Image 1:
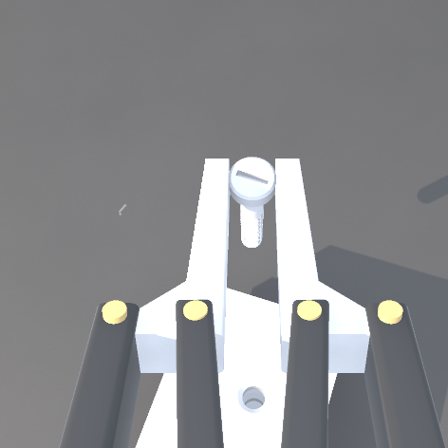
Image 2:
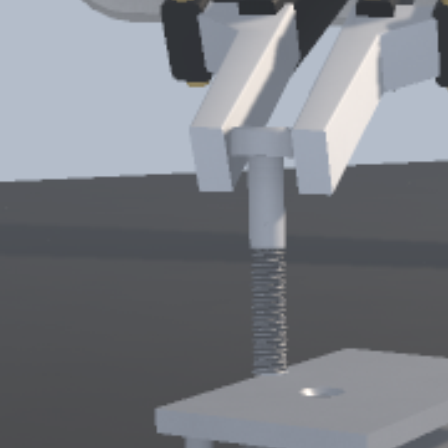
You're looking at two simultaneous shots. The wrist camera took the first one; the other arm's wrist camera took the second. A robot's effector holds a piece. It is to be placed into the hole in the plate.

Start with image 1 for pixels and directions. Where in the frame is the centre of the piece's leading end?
(251, 238)
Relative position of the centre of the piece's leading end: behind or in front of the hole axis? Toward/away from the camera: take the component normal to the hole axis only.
behind
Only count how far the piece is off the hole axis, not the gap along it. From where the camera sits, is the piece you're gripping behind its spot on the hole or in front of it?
Behind
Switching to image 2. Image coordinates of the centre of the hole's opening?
(322, 392)
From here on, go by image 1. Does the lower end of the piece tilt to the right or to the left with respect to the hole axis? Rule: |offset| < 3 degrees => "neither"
neither
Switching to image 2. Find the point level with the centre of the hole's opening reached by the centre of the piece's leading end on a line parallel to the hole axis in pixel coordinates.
(272, 441)
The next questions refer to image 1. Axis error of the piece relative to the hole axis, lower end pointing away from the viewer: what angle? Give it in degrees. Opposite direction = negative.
4
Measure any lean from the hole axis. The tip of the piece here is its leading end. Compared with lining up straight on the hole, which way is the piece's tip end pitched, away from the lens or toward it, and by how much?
Away from the lens, 4°
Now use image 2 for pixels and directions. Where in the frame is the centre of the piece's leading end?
(270, 373)
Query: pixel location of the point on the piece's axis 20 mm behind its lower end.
(267, 254)
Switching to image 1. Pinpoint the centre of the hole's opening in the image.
(253, 396)
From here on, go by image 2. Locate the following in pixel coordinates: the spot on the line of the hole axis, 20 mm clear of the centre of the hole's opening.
(320, 291)
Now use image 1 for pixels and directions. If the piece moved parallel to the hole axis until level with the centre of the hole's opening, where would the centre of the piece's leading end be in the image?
(251, 255)
